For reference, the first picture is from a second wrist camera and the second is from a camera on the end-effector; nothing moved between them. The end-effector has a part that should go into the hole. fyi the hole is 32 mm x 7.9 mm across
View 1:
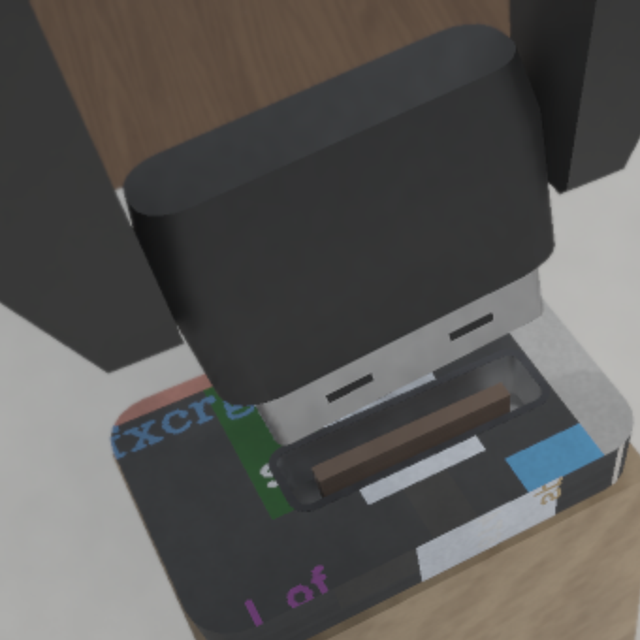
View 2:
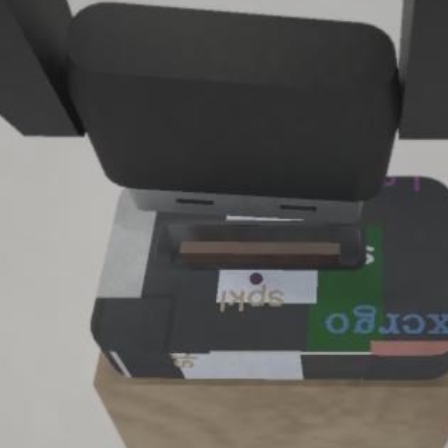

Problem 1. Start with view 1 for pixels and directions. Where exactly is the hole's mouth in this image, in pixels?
[412, 426]

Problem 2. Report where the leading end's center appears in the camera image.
[403, 360]

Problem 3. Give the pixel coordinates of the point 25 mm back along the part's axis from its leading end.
[330, 134]

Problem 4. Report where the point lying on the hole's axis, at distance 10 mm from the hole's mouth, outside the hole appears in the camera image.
[404, 368]

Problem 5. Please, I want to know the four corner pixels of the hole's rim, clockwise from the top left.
[273, 458], [513, 352], [546, 395], [301, 508]

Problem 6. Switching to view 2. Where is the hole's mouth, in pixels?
[259, 244]

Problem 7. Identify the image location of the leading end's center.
[250, 195]

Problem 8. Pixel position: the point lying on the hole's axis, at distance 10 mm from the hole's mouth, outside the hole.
[251, 200]

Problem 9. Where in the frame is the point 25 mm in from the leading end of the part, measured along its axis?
[236, 59]

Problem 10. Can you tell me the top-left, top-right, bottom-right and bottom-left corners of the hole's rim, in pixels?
[161, 224], [360, 226], [360, 265], [154, 263]

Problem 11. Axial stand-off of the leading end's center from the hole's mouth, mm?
11 mm

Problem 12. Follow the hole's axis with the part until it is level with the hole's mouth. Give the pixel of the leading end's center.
[259, 244]

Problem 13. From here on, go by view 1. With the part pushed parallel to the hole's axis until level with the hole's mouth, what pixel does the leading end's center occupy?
[412, 425]

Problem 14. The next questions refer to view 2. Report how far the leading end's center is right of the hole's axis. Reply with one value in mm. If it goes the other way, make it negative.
0

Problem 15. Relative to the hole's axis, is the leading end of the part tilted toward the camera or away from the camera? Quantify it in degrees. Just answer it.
away, 9°

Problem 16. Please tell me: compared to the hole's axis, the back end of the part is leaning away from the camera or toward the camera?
toward

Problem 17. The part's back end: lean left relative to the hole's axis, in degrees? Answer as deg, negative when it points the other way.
-3

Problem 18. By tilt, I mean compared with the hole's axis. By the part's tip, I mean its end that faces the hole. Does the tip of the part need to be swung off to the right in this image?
Yes.
